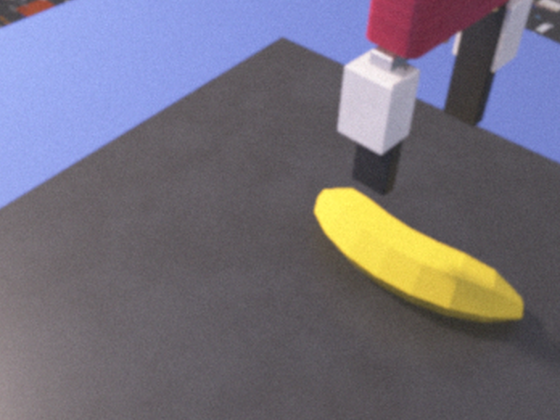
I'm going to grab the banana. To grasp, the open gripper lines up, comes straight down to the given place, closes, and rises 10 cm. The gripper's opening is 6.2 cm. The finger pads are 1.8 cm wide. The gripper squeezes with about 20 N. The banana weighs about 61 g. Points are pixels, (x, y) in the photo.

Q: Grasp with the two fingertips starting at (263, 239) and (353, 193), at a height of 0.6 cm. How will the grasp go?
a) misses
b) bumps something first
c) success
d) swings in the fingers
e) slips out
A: c
